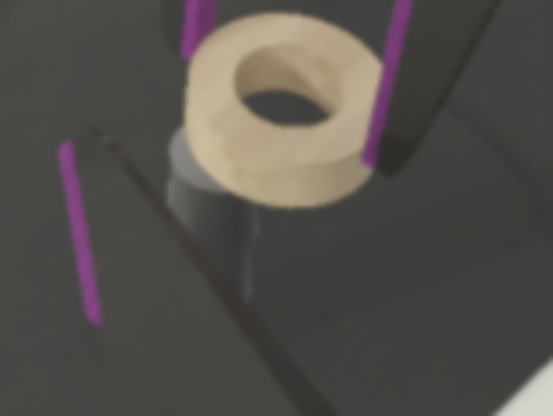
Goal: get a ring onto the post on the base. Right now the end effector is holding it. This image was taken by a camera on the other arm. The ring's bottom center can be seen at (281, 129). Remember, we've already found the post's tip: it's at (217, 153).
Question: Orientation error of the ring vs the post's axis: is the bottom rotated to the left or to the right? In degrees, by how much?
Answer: Left, 1°
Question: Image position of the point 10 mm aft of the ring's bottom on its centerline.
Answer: (288, 87)
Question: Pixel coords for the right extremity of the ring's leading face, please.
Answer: (380, 144)
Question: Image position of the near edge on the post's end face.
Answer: (212, 191)
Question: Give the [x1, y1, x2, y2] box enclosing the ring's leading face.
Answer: [185, 59, 379, 207]
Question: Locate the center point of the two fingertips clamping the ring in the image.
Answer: (282, 102)
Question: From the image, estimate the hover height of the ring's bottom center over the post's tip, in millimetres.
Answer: 8 mm
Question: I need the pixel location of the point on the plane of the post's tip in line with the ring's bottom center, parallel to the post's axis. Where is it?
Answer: (277, 161)
